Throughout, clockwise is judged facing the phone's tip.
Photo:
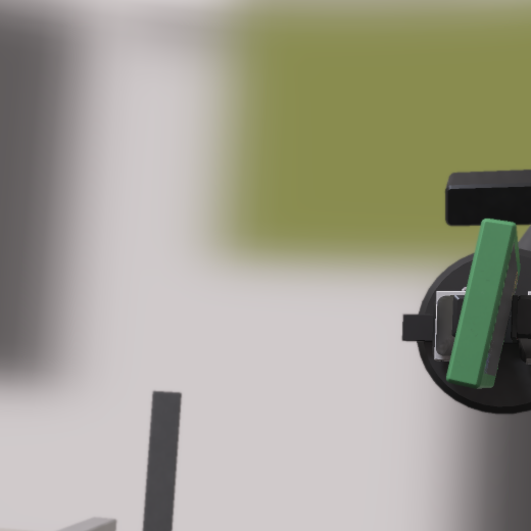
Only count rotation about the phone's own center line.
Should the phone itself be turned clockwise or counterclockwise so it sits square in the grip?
counterclockwise
